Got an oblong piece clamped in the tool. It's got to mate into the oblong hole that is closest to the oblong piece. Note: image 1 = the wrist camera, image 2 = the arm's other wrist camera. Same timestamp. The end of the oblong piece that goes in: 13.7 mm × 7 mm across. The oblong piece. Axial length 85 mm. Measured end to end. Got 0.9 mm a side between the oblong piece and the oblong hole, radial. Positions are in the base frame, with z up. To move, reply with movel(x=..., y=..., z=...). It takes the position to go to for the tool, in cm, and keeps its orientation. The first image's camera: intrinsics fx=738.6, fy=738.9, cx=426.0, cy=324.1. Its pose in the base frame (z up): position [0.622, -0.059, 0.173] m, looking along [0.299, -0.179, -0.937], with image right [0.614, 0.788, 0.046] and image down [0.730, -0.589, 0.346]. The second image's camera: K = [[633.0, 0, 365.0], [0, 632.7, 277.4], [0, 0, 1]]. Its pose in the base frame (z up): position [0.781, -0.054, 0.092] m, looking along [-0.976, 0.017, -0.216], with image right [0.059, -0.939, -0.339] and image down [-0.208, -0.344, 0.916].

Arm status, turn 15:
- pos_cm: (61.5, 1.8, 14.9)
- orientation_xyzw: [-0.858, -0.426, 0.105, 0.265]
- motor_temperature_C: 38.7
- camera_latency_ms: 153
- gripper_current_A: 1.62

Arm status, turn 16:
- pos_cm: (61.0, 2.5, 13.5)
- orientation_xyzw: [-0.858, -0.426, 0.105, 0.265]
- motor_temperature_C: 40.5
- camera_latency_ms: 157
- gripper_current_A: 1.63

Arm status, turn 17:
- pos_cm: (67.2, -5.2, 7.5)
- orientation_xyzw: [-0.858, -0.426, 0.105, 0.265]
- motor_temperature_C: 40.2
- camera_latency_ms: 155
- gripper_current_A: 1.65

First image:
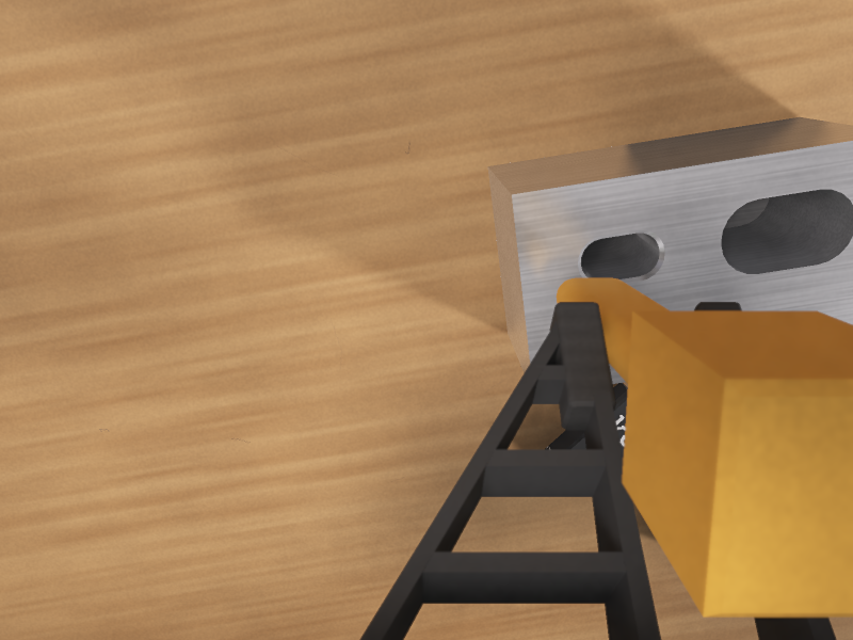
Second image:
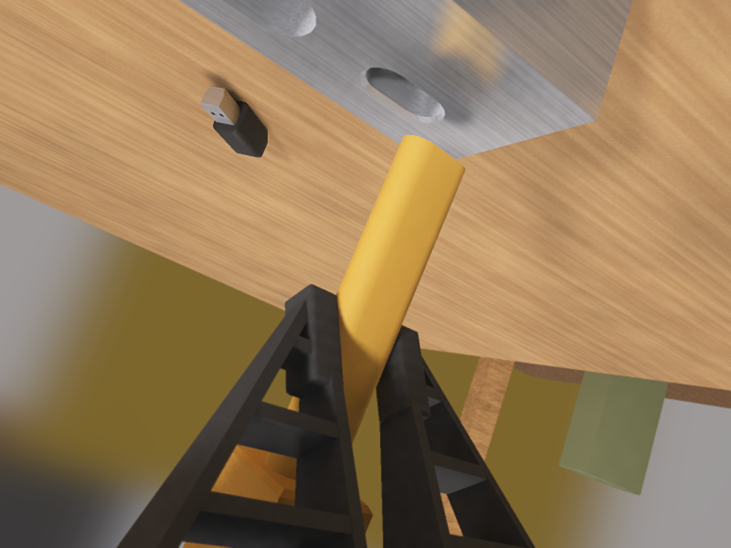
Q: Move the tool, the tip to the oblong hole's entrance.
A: movel(x=67.3, y=-4.3, z=6.7)
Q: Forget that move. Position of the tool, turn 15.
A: (61.5, 1.8, 14.9)
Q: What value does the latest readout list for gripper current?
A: 1.65 A
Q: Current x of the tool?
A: 67.2 cm
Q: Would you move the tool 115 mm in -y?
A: movel(x=67.2, y=-16.7, z=7.5)
